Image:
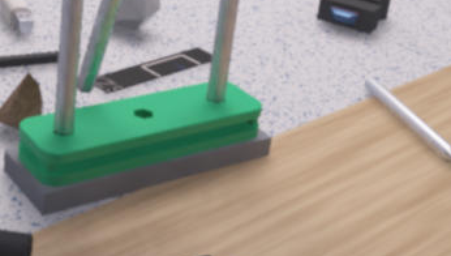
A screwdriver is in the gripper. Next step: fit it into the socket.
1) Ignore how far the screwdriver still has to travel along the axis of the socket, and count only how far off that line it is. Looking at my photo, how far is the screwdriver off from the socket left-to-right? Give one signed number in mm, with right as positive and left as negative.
-25.0 mm

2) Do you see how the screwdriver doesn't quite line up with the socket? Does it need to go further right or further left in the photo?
It needs to go further right.

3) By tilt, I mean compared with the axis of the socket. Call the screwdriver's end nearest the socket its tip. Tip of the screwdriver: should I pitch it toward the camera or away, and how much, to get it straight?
Toward, 11°

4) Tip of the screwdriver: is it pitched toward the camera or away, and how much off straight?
Away, 11°

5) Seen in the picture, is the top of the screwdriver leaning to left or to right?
right

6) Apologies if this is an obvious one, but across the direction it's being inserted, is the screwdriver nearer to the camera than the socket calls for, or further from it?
further

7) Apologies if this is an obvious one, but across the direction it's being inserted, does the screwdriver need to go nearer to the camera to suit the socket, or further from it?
nearer
